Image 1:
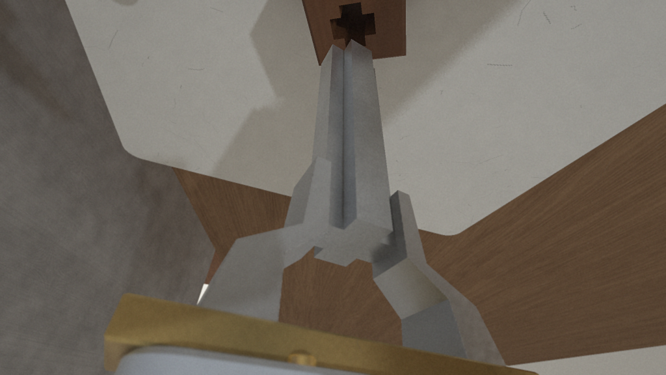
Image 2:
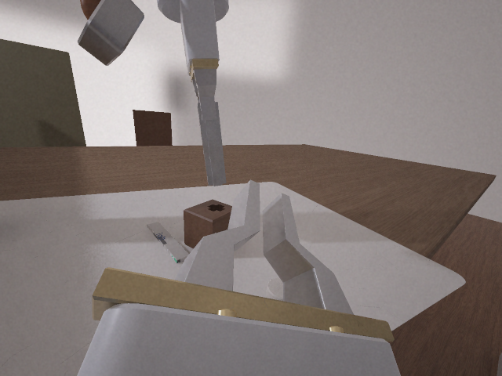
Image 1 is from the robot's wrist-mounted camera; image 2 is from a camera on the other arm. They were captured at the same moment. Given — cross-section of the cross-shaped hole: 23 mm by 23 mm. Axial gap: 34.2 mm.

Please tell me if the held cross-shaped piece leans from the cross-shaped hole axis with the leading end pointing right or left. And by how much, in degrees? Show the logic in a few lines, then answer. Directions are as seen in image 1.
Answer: Leading end at (348,66)
50 mm back along its center line: (349,135)
If it were straight, that would be at (338,146)
The difference has a component of 9.4 px right
At about 2.72 px/mm, that's 9.4 / 2.72 = 3.5 mm
Its rear end leans asin(3.5 / 50) = 4° that way, so its leading end points left
So: left, 4°
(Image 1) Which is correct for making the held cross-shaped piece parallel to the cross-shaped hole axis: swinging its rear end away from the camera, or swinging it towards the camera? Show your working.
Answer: If it were straight, the held cross-shaped piece would be seen about 34° from end-on
It's seen about 28° from end-on
Its rear end leans 34 - 28 = 6° towards the camera, so its leading end points away from the camera
So: away
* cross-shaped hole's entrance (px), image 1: (353,26)
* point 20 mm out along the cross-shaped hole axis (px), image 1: (350,48)
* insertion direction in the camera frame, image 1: [0.10, -0.83, 0.56]
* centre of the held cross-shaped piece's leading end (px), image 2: (217,183)
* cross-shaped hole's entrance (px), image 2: (216,207)
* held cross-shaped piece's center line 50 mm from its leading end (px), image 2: (212,143)
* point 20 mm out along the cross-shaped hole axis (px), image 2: (216,193)
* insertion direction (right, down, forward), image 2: [-0.07, 0.94, 0.34]
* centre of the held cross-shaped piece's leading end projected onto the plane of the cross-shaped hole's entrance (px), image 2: (216,207)
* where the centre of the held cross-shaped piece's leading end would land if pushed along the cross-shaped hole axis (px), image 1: (353,27)
